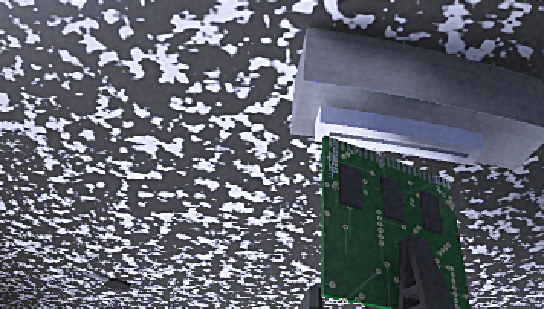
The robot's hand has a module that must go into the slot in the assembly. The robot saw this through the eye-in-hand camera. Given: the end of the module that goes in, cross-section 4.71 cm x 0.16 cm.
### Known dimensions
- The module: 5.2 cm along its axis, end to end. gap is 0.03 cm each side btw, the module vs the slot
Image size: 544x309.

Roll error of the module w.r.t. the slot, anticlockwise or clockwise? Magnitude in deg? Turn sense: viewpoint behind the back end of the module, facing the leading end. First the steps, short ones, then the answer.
Across its leading end, its midline runs from (324, 136) to (447, 181)
Matched to the slot, that would run from (318, 149) to (456, 170)
So it's rolled about 15° clockwise
Answer: 15° clockwise
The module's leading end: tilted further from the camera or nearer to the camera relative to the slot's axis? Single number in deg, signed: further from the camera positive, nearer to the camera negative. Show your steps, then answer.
If it were straight, the module would be seen about 57° from end-on
It's seen about 49° from end-on
Its back end leans 57 - 49 = 8° nearer to the camera, so its leading end points further from the camera
Answer: 8
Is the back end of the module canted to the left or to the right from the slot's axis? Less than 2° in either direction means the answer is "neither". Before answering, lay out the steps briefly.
Leading end at (390, 159)
30 mm back along its center line: (398, 240)
If it were straight, that would be at (393, 247)
The difference has a component of 4.9 px to the right
At about 3.5 px/mm, that's 4.9 / 3.5 = 1.4 mm
Its back end leans asin(1.4 / 30) = 3° that way, so its leading end points to the left
Answer: Right
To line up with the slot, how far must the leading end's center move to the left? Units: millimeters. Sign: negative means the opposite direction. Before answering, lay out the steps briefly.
Leading end at (390, 159), slot at (401, 144)
Gap along the axis ≈ 6.4 mm
Pushed straight in, it lands at (389, 143)
Its miss has a component of 12.0 px to the left
Scale that way ≈ 3.09 px/mm
Offset = 12.0 / 3.09 = 3.9 mm
Answer: -3.9
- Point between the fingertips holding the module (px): (401, 246)
